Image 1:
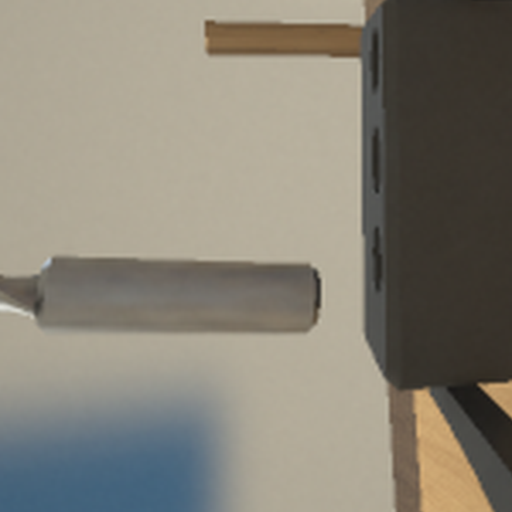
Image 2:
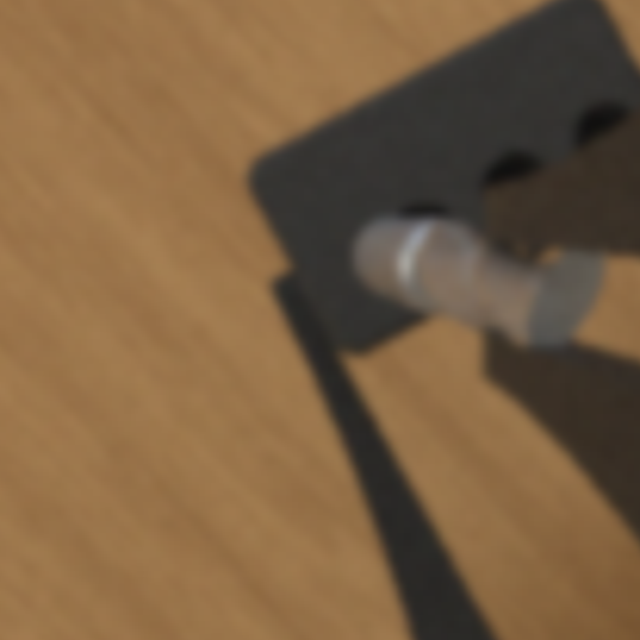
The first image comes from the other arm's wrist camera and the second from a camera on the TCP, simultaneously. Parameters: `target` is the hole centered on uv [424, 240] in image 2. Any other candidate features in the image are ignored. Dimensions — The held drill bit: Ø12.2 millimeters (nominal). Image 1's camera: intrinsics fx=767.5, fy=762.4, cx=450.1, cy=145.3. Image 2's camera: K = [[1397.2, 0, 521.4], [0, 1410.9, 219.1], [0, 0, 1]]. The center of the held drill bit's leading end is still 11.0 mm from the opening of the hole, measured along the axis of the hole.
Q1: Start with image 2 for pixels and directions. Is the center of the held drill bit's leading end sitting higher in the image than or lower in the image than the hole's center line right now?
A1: Lower
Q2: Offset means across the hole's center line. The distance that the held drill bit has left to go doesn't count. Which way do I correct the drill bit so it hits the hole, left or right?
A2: right
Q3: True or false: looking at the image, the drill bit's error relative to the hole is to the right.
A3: False
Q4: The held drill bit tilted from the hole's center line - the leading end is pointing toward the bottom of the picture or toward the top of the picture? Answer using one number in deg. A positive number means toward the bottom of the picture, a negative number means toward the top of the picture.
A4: -3
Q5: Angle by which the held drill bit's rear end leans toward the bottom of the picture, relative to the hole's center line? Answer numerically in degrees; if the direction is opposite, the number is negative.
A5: 3
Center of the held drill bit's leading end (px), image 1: [315, 298]
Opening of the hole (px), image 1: [377, 259]
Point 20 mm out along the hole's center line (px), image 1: [263, 264]
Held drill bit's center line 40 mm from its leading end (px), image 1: [66, 294]
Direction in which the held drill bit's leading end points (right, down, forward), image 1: [0.94, 0.08, 0.34]
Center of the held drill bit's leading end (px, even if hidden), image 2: [391, 256]
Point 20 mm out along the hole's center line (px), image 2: [431, 235]
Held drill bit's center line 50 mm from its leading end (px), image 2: [458, 271]
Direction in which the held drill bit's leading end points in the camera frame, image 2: [-0.26, -0.01, 0.97]
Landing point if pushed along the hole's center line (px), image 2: [389, 258]
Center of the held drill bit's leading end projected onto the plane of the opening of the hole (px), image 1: [377, 294]
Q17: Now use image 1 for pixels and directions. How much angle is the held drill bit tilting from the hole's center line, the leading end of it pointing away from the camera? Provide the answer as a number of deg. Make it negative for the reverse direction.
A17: 8
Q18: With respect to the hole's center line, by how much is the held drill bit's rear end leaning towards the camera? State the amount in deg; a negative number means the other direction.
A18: 8
